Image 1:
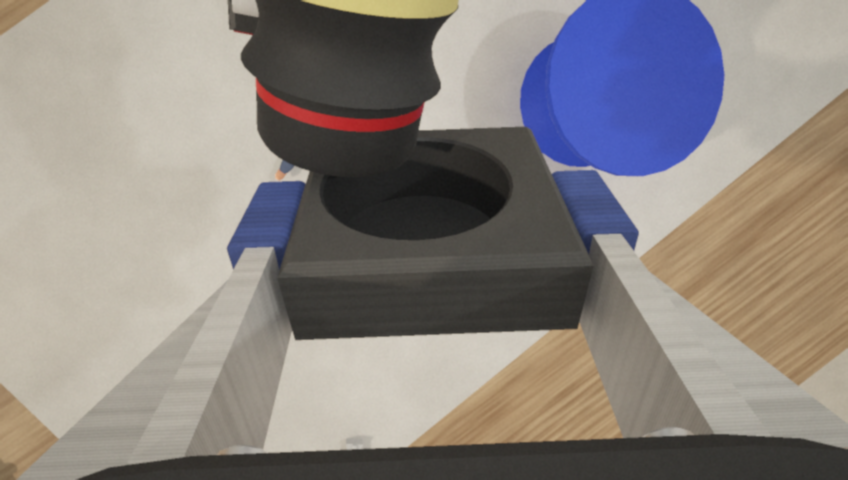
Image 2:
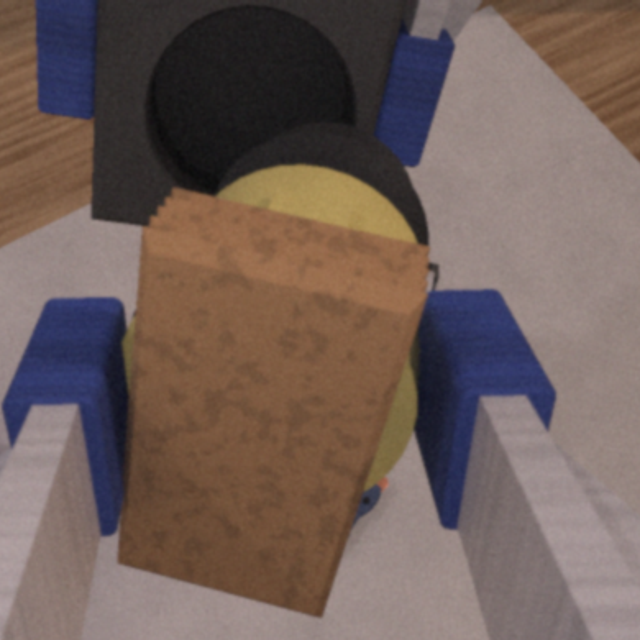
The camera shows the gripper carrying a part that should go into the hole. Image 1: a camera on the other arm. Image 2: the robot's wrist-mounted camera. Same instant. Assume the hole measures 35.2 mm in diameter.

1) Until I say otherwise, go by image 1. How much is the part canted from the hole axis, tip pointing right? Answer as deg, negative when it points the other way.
-12

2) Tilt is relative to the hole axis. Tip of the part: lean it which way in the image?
Right

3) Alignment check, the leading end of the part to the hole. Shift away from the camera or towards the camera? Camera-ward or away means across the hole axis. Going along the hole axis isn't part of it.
Towards

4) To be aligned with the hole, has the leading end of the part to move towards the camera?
Yes

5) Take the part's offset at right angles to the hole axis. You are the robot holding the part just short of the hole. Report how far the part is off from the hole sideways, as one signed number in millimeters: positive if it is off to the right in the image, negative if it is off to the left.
-14 mm

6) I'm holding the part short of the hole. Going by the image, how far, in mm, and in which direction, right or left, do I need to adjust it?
14 mm, right
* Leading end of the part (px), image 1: x=338, y=137
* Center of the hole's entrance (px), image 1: x=416, y=180
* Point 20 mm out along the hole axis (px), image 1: x=411, y=76
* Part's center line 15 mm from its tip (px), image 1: x=345, y=65
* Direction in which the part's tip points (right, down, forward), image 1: [-0.19, 0.77, 0.61]
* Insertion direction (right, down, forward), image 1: [0.02, 0.78, 0.62]
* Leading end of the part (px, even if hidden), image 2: x=326, y=209
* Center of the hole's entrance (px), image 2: x=251, y=120
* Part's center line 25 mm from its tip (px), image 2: x=305, y=271
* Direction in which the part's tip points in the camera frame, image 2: [0.20, -0.57, 0.80]
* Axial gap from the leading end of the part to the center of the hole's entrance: 3 mm
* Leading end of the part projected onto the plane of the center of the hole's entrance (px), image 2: x=325, y=201
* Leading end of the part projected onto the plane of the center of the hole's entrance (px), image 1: x=340, y=152
